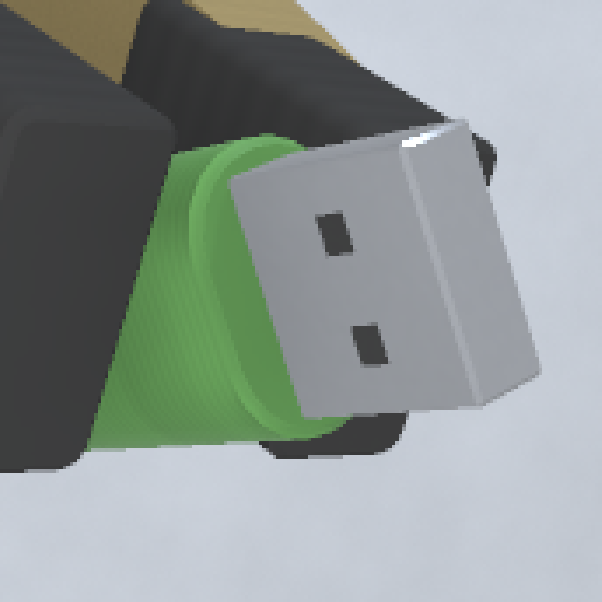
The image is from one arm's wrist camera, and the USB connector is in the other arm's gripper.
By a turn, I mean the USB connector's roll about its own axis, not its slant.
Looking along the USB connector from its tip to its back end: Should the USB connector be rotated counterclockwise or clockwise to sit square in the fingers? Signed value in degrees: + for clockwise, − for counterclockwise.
20
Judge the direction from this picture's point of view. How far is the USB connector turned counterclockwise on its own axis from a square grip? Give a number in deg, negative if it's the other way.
20
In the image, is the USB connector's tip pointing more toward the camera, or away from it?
Toward
